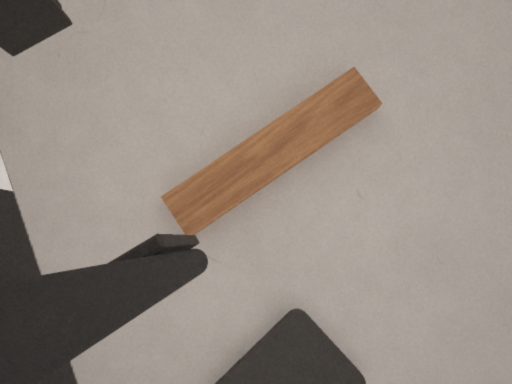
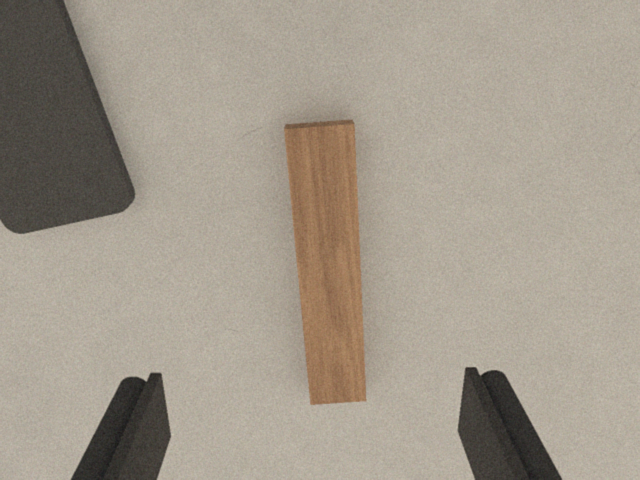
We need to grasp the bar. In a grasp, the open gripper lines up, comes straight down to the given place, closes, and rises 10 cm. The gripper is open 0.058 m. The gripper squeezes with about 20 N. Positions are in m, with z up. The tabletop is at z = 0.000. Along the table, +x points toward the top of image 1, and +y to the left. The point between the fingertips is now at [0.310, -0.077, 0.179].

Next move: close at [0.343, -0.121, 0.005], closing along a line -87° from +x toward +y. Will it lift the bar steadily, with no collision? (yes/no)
no
